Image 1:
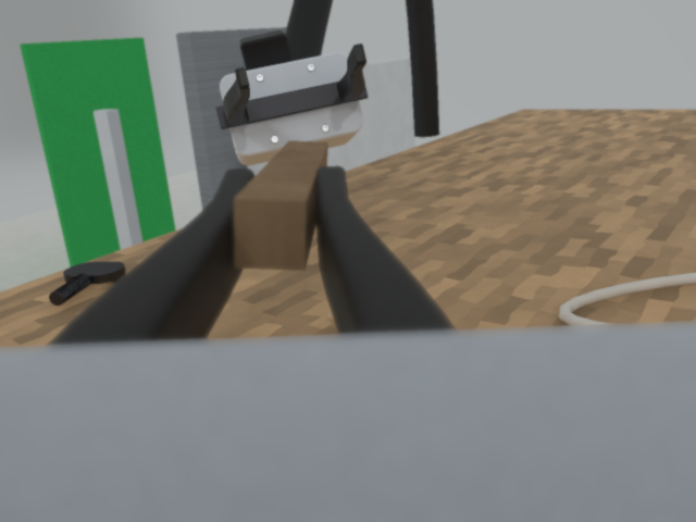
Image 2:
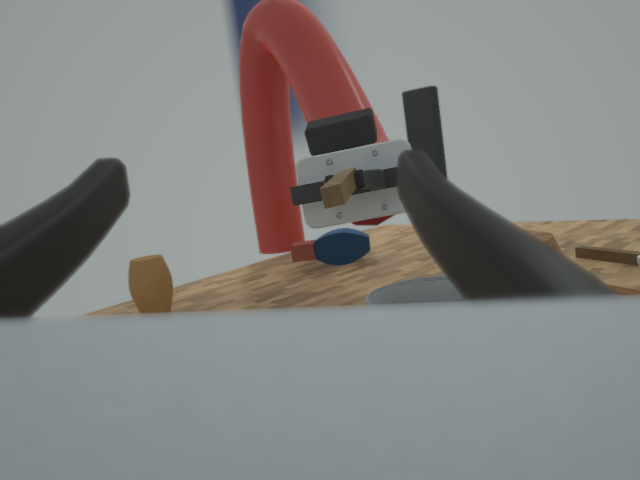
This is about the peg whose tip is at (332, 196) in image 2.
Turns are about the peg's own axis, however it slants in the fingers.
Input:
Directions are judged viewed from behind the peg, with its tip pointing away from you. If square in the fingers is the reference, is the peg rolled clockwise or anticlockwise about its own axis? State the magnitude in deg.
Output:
clockwise, 3°
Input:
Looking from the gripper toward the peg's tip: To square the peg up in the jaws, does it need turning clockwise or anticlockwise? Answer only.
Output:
anticlockwise
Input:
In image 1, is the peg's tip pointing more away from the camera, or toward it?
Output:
away
